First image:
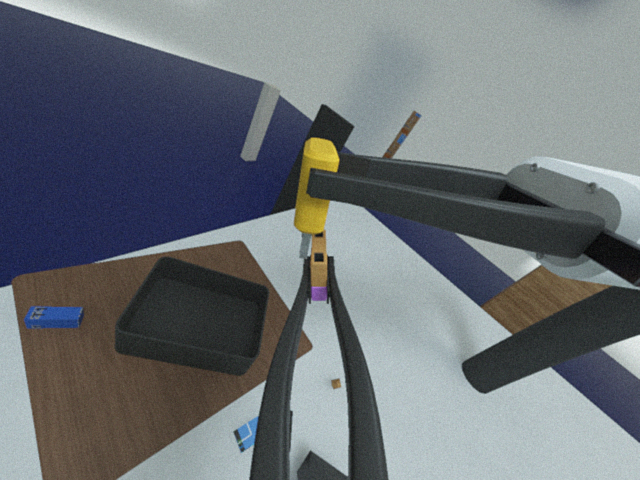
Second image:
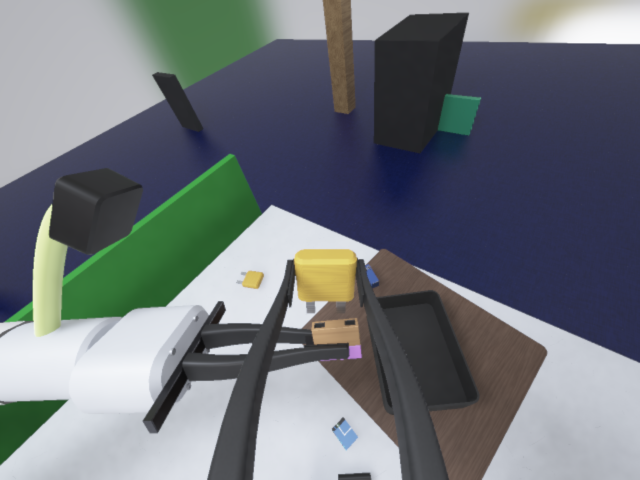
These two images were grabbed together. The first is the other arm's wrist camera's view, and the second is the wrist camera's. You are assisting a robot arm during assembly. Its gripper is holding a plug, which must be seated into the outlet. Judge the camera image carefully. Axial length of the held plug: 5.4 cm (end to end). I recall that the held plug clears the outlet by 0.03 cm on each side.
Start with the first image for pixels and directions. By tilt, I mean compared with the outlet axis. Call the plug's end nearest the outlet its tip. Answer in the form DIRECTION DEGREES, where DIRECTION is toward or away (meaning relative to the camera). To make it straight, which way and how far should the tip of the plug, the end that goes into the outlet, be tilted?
away 7

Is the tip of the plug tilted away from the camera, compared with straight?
No

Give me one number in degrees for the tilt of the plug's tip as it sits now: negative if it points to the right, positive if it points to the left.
+11°

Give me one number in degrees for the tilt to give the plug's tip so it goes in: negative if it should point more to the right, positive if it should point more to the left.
-11°

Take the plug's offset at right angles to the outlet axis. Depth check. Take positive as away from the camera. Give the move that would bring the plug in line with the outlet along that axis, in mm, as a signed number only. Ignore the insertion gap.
+6

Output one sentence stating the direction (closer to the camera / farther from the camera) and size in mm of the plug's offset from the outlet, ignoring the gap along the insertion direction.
The plug is 6 mm closer to the camera.

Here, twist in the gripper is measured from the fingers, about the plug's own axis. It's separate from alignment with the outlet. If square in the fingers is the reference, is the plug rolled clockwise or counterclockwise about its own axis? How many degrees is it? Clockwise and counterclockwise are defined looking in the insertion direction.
0°

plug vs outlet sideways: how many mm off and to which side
9 mm, left

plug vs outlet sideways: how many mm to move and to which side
9 mm, right
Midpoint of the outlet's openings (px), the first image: (318, 244)
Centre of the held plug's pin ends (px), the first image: (303, 244)
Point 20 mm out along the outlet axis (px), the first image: (318, 215)
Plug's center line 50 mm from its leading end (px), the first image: (320, 153)
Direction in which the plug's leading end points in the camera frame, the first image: [-0.18, 0.85, 0.50]
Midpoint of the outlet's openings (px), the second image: (334, 323)
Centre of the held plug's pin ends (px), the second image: (325, 311)
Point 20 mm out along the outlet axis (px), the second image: (331, 301)
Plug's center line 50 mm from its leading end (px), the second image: (325, 258)
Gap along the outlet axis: 5 mm
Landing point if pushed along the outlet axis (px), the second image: (326, 316)
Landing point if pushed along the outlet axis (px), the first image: (304, 251)

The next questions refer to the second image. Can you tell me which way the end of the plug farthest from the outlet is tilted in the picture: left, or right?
Right

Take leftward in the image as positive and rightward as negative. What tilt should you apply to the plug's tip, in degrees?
-6°
